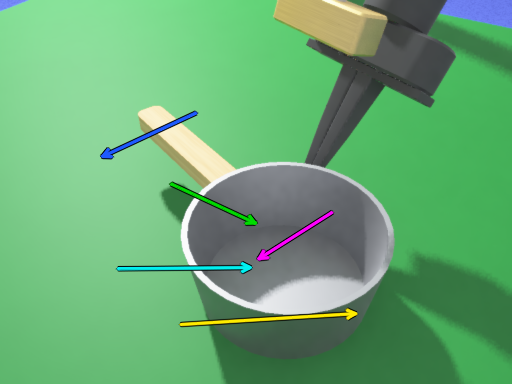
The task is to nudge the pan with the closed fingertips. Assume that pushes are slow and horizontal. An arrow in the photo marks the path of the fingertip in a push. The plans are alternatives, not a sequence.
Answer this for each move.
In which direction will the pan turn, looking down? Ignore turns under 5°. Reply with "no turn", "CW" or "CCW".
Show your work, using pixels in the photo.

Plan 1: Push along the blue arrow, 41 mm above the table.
Center of mass: [277, 256]
Path: [195, 113] to [102, 156]
Looking along the push, its line passes 155 mm right of the center of mass.
Pushing on the right turns it counterclockwise.
Answer: CCW

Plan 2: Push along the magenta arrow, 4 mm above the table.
Center of mass: [277, 256]
Path: [331, 212] to [259, 258]
Looking along the push, its line passes 18 mm right of the center of mass.
Pushing on the right turns it counterclockwise.
Answer: CCW
